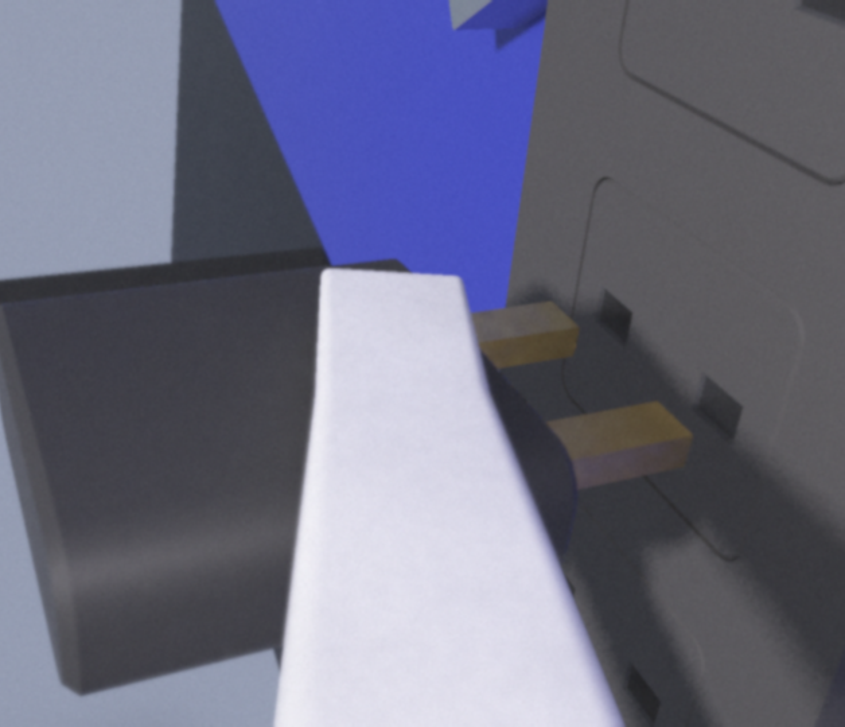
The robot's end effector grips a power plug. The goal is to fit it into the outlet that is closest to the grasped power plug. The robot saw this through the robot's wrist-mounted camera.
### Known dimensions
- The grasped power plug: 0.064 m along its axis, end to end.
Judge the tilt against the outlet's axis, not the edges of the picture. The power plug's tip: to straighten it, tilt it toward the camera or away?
Toward, by 2°.

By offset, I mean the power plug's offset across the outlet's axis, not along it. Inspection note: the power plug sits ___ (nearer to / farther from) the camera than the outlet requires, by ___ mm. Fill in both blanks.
Nearer to, 5 mm

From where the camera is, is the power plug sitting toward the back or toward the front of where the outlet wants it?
front

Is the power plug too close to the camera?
Yes.

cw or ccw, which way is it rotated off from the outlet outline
cw

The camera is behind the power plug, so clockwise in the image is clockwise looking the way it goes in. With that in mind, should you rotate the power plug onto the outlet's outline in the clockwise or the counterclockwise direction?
Rotate it in the counterclockwise direction.

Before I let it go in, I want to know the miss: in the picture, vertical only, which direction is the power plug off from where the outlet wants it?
Down

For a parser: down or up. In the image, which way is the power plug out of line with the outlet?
down

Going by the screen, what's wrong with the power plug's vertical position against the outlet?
It's low
